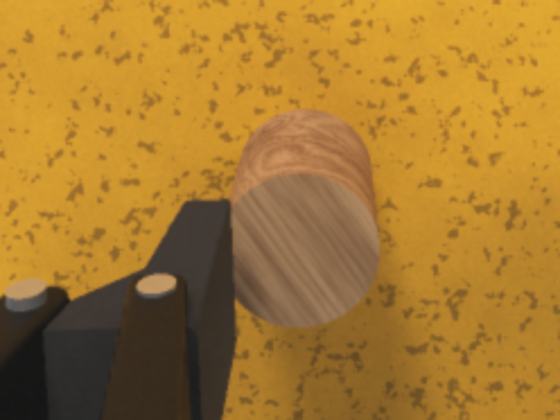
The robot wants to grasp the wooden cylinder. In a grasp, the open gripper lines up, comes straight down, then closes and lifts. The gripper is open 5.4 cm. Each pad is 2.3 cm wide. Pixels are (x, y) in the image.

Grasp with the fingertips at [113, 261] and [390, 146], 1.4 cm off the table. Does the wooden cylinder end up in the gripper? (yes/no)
yes
